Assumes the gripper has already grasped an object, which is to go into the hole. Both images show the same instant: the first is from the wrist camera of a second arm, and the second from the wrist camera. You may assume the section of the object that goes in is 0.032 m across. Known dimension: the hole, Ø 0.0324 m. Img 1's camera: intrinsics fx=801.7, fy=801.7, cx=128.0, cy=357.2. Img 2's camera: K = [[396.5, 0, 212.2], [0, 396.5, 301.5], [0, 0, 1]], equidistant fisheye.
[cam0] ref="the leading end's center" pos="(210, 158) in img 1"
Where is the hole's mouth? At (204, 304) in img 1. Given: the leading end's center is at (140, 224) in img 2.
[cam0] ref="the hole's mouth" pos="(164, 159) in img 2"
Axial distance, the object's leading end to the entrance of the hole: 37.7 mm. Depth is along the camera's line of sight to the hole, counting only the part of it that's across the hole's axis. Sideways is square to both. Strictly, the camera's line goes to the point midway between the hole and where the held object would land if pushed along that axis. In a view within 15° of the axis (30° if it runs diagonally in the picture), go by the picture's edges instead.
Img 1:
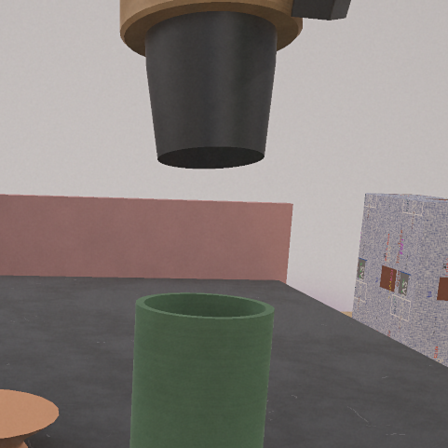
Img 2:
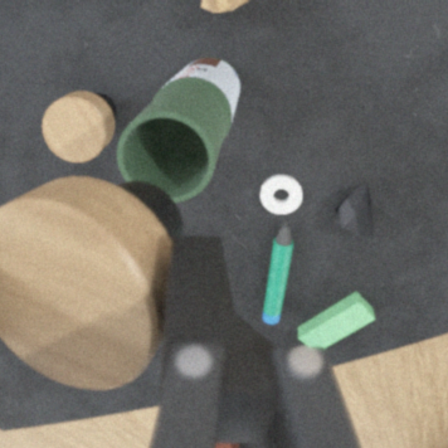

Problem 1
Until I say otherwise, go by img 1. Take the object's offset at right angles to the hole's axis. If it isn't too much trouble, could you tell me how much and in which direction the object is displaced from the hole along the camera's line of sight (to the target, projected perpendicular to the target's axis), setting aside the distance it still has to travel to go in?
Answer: 5.0 mm toward the camera
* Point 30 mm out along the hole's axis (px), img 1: (211, 189)
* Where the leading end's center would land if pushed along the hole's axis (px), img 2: (166, 171)
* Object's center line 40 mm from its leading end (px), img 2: (68, 291)
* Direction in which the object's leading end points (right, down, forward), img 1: [0.01, 1.00, 0.04]

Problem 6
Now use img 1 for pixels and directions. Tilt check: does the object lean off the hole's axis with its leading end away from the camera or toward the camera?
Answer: Toward

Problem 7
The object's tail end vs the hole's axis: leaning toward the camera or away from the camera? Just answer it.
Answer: Away

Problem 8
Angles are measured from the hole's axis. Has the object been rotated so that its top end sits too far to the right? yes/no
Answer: no
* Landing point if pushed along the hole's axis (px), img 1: (201, 307)
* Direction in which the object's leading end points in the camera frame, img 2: [0.23, -0.51, 0.83]
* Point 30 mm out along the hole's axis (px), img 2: (143, 196)
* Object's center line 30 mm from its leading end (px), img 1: (210, 36)
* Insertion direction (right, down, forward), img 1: [-0.04, 0.97, 0.25]

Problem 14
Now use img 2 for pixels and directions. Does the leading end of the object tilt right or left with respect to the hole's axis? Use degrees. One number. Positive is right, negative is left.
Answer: +11

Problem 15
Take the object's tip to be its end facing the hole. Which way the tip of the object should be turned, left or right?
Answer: It should be turned to the left.
